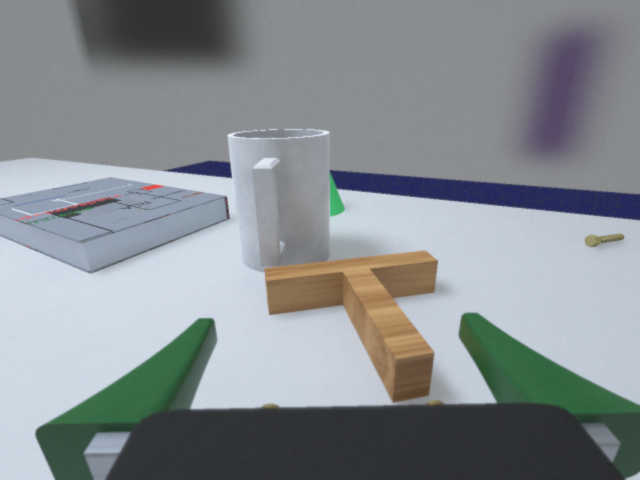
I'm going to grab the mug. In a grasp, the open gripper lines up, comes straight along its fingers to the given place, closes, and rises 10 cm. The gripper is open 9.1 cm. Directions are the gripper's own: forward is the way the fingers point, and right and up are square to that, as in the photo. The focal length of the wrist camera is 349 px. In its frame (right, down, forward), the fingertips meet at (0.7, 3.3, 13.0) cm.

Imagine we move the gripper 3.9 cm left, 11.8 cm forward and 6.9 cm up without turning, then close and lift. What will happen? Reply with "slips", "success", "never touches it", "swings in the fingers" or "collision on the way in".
never touches it

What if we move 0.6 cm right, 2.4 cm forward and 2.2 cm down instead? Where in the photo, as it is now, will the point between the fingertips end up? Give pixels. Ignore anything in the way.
(347, 335)

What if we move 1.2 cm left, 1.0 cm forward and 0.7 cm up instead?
(306, 297)

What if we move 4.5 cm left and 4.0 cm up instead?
(202, 230)

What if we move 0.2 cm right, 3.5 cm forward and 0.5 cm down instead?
(339, 290)
